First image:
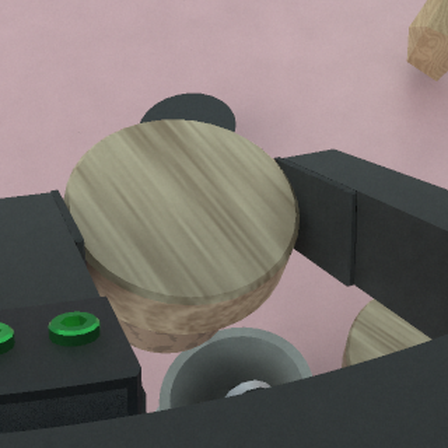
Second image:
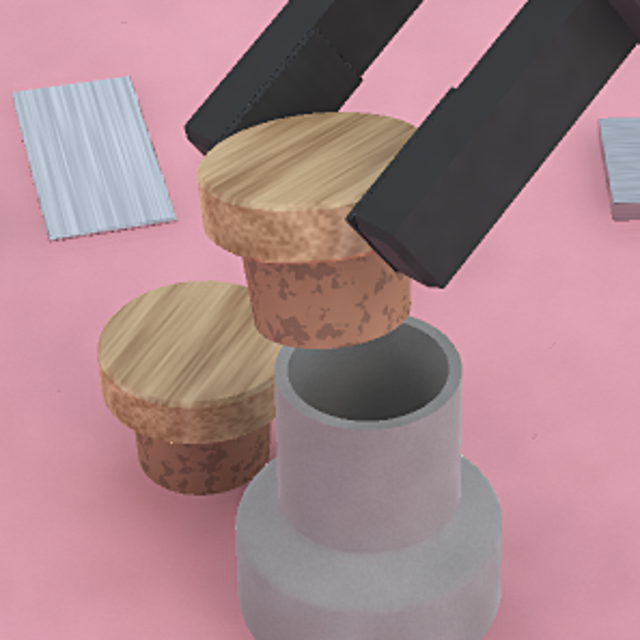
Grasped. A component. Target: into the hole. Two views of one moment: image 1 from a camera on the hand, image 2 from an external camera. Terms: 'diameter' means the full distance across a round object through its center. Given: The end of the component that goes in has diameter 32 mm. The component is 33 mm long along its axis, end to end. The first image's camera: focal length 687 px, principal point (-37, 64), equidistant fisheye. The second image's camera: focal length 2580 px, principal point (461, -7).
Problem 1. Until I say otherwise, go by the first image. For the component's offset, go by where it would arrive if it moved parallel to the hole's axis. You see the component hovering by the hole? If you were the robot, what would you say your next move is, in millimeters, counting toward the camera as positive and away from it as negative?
+14.1 mm
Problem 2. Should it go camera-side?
Yes.
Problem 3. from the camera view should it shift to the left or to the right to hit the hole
to the right
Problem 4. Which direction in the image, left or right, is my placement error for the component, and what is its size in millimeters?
Left, 14.5 mm
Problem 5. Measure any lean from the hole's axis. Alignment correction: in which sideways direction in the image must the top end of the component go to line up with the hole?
Left
